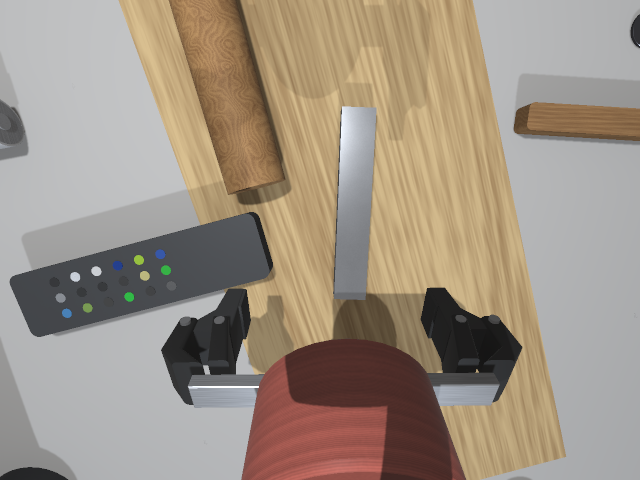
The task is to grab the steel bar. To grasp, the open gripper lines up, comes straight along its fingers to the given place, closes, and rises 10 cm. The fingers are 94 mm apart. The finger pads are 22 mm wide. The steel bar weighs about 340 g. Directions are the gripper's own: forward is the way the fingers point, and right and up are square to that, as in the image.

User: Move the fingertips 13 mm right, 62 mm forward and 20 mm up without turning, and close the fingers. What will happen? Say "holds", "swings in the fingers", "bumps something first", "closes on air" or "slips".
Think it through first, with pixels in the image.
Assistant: Open fingertips: (282, 220) and (420, 220)
Their height above the table: 26 mm
Way in: clear.
Between the pads: nothing. They close 9 mm short of it.
Answer: closes on air
